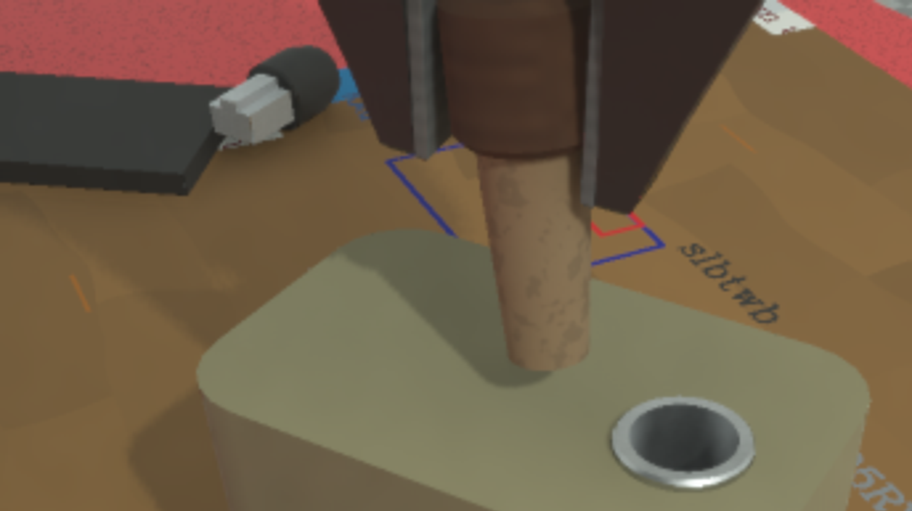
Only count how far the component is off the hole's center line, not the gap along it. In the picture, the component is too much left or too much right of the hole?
Too much left

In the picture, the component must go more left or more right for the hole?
More right

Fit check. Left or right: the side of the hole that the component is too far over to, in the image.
Left

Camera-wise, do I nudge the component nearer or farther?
nearer

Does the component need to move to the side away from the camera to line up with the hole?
No

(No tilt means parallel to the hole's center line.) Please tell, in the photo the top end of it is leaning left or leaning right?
left

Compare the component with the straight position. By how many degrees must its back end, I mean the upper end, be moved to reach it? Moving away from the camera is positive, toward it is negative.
-7°
